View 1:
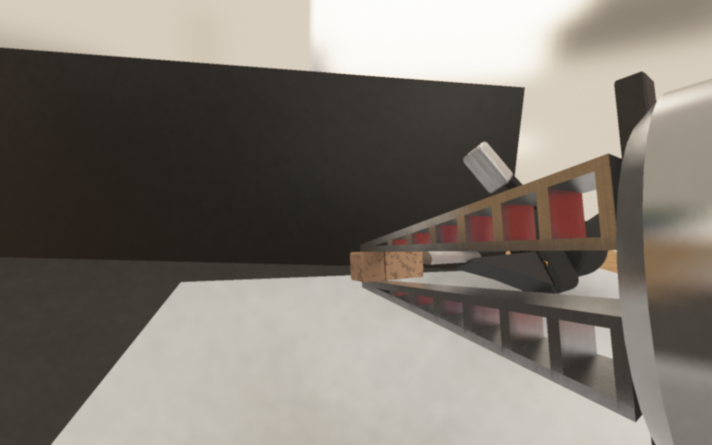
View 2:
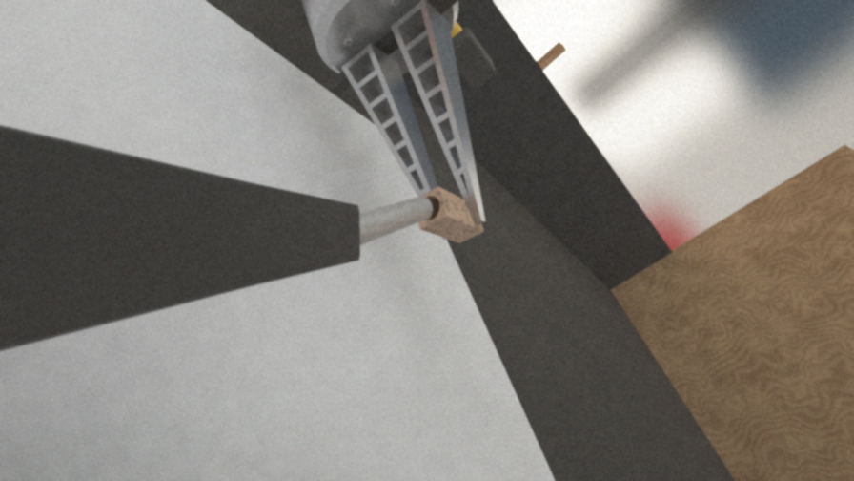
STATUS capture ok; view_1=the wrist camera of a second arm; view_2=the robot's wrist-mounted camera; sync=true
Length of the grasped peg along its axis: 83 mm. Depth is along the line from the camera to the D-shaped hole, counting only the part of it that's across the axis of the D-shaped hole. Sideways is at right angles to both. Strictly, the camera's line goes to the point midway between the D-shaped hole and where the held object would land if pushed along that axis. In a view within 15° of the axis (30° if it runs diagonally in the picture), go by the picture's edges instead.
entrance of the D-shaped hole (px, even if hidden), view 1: (414, 262)
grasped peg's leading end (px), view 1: (423, 259)
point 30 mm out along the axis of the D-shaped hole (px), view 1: (454, 260)
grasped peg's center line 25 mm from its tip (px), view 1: (442, 258)
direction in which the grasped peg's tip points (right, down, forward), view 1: [-0.65, -0.07, -0.76]
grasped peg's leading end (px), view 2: (421, 208)
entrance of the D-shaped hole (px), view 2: (429, 207)
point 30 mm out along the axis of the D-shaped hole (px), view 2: (386, 189)
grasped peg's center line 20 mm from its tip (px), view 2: (398, 216)
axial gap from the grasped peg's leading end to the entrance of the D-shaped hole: 9.5 mm
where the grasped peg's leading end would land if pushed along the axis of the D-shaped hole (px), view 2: (433, 213)
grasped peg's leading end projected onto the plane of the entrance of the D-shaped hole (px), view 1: (410, 259)
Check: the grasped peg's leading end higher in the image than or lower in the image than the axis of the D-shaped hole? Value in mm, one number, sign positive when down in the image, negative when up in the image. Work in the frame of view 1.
-1.9
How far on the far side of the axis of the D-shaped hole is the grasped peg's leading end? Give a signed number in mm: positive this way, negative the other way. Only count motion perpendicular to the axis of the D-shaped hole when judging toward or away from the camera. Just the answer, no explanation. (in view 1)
+3.4
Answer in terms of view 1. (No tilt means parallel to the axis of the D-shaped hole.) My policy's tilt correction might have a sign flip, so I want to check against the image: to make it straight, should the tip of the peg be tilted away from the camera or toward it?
The tip should be tilted away from the camera.
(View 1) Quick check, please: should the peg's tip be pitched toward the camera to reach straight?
No
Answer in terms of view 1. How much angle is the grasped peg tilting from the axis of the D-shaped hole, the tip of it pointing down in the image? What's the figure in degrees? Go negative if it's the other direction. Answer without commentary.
-1
